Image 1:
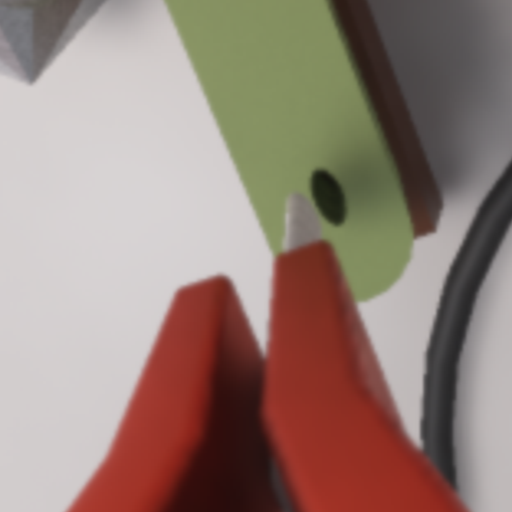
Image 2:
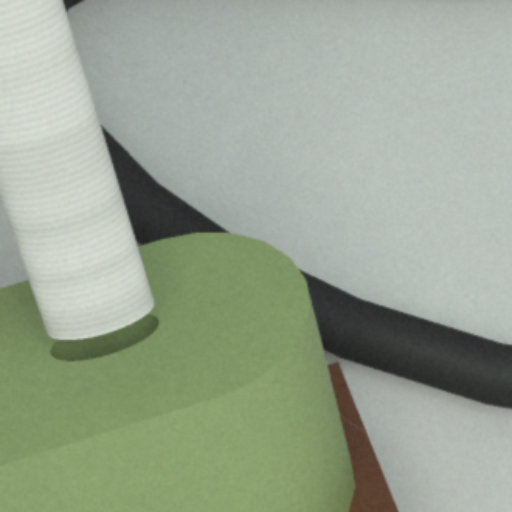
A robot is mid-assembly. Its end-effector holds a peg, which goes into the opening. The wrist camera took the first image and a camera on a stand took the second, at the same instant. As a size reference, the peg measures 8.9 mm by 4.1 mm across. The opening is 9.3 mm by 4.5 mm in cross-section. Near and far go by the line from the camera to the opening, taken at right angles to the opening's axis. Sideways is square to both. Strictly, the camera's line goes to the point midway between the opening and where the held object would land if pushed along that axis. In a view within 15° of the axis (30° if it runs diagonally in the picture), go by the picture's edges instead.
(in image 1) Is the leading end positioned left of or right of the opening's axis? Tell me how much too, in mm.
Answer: Left, 3.5 mm
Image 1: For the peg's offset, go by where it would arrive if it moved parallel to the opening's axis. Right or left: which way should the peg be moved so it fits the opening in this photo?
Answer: right
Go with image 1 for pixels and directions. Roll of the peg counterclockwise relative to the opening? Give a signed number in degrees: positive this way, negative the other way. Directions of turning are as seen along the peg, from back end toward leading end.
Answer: -0.7
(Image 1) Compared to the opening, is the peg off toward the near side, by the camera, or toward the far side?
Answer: Toward the far side, 1.5 mm.
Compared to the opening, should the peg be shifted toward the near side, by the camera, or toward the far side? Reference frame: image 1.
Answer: Toward the near side, 1.5 mm.
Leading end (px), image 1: (304, 220)
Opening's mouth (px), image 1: (328, 197)
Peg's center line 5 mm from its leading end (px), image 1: (304, 233)
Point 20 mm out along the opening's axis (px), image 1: (331, 249)
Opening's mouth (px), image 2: (104, 337)
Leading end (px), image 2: (101, 319)
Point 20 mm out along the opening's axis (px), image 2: (46, 157)
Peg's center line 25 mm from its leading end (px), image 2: (24, 82)
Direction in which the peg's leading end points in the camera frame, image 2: [0.07, 0.69, 0.72]
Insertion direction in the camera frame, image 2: [0.07, 0.69, 0.72]
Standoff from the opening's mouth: 5.4 mm
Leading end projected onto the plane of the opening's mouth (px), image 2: (116, 365)
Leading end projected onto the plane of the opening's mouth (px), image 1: (304, 207)
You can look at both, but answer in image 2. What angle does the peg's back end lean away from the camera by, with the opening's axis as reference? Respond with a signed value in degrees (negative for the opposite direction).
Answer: 0.0
